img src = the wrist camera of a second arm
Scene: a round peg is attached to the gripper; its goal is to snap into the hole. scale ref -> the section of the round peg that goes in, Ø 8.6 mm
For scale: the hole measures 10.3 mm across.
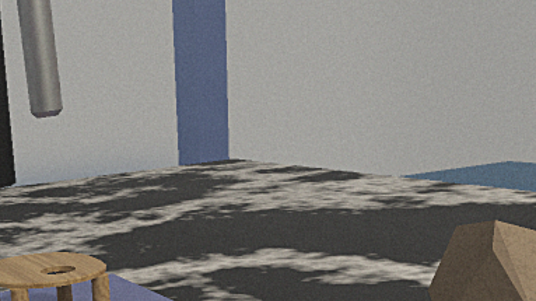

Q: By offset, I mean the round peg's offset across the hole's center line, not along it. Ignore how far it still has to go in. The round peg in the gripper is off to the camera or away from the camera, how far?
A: To the camera, 6.2 mm.
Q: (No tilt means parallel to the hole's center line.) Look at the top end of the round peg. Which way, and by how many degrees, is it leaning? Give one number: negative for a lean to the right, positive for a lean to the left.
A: +2.2°
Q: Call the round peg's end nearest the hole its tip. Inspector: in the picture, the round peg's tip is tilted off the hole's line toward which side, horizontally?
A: Right
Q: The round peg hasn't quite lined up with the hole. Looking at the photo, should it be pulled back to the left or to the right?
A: It should be pulled back to the left.
